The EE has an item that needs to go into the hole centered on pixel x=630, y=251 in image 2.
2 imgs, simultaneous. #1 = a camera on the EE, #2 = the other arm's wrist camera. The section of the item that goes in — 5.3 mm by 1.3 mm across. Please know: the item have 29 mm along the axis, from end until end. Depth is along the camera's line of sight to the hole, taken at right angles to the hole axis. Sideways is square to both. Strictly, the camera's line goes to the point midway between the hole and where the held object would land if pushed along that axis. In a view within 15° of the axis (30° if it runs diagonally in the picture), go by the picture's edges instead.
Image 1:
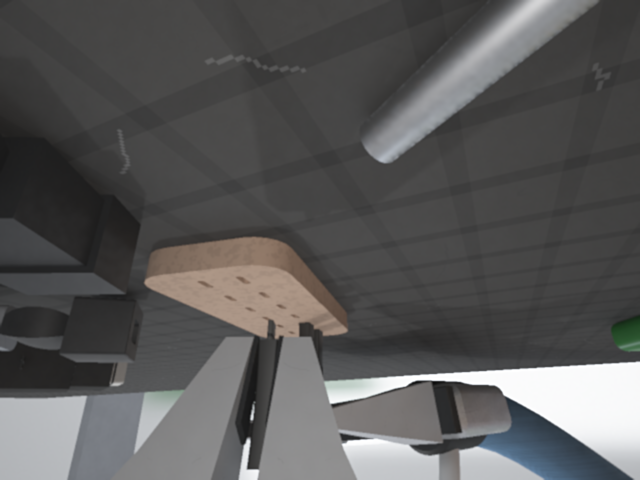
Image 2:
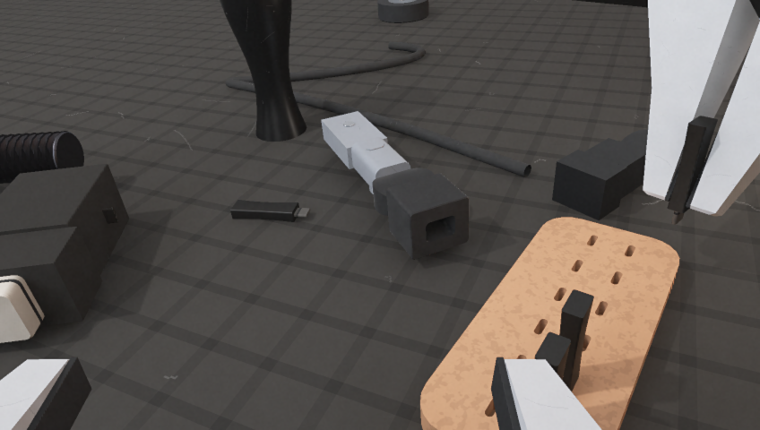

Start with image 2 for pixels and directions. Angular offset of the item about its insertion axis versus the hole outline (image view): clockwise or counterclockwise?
clockwise

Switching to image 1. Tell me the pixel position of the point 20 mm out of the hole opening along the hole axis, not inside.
(237, 359)

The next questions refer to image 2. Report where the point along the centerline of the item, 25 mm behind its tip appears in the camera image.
(698, 137)

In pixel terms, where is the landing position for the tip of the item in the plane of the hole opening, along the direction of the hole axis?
(667, 255)

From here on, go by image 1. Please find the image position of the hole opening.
(243, 280)

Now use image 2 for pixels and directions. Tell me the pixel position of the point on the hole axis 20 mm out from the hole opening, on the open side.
(642, 193)

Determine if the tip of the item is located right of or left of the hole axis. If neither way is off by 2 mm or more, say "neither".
right

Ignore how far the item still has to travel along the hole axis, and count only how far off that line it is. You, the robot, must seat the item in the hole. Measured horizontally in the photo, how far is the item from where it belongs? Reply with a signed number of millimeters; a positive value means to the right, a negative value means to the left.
+9.9 mm

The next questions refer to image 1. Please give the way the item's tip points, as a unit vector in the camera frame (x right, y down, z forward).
[0.00, -0.88, 0.48]

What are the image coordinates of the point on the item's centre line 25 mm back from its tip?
(262, 443)

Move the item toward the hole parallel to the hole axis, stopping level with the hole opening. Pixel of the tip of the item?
(274, 273)

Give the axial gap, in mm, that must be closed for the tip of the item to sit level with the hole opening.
12.4 mm

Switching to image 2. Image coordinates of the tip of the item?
(676, 221)

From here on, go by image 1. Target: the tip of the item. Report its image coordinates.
(272, 322)

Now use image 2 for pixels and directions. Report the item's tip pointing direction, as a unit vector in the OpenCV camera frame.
[0.05, 0.86, 0.50]

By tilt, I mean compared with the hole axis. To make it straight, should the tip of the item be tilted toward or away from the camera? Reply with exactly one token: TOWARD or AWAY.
AWAY

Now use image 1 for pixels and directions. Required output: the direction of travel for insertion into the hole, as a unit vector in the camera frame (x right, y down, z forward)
[-0.03, -0.91, 0.42]

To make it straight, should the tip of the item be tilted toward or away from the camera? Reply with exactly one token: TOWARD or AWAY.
TOWARD

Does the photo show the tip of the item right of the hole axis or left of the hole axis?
right

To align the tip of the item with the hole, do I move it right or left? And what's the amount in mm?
left, 7.6 mm
